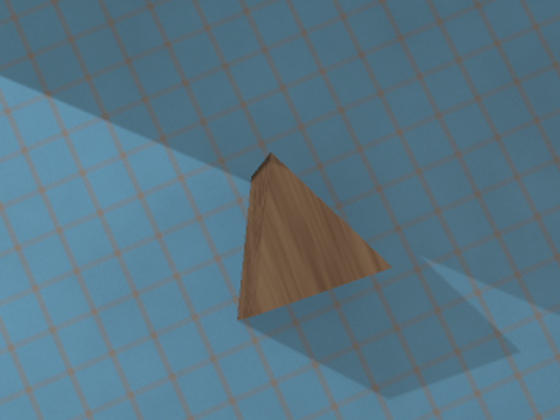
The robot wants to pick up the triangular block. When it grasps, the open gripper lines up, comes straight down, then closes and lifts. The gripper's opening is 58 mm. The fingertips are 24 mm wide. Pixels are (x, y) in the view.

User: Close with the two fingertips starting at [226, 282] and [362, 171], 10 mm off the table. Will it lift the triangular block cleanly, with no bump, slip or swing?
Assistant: No
